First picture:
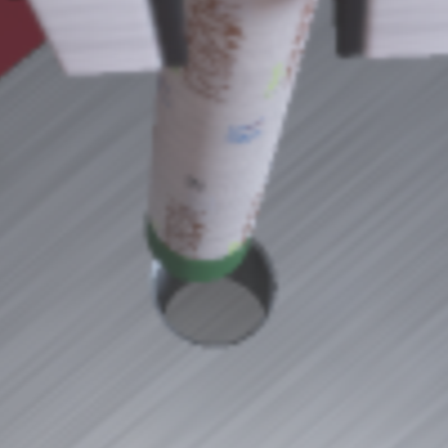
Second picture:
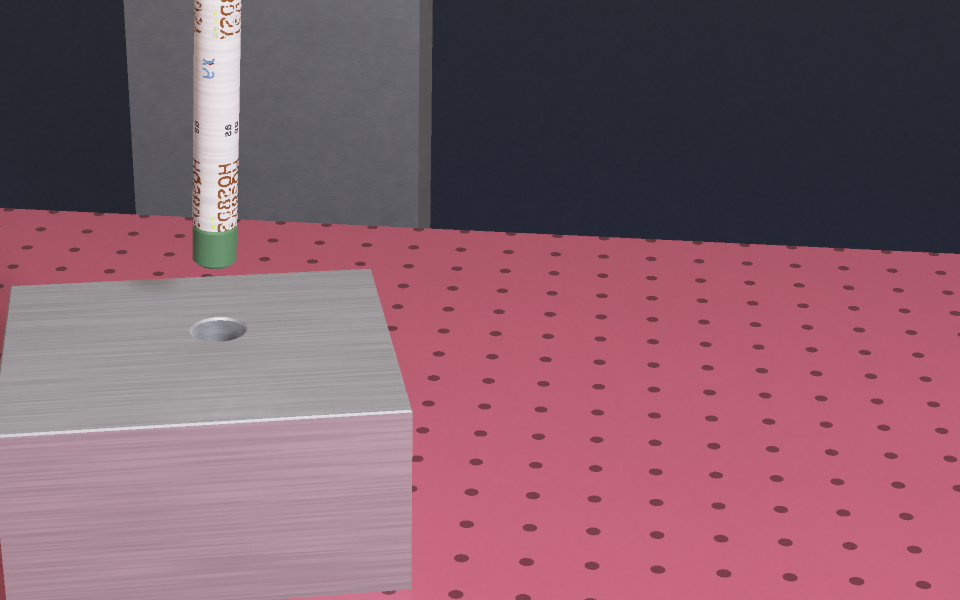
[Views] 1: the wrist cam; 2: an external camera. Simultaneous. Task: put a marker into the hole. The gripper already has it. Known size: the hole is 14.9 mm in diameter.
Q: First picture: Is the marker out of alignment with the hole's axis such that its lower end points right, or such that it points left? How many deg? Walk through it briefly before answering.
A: Lower end at (197, 233)
50 mm back along its center line: (221, 98)
If it were straight, that would be at (188, 97)
The difference has a component of 32.3 px right
At about 10.68 px/mm, that's 32.3 / 10.68 = 3.0 mm
Its upper end leans asin(3.0 / 50) = 3° that way, so its lower end points left
Answer: 3 degrees left
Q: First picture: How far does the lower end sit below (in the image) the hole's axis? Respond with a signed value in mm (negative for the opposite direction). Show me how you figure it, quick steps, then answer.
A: Lower end at (197, 233), hole at (213, 285)
Gap along the axis ≈ 20.0 mm
Pushed straight in, it lands at (199, 273)
Its miss has a component of 11.7 px toward the top of the picture
Scale that way ≈ 7.73 px/mm
Offset = 11.7 / 7.73 = 1.5 mm
Answer: -1.5
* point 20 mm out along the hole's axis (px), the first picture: (212, 246)
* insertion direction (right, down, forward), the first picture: [-0.11, 0.04, 0.99]
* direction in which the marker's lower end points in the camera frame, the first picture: [-0.17, 0.04, 0.99]
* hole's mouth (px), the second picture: (218, 329)
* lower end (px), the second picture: (214, 261)
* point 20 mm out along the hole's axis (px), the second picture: (215, 264)
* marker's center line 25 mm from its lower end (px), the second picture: (215, 178)
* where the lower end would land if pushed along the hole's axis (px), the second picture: (216, 326)
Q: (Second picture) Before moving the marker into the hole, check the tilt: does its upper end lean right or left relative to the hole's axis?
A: right
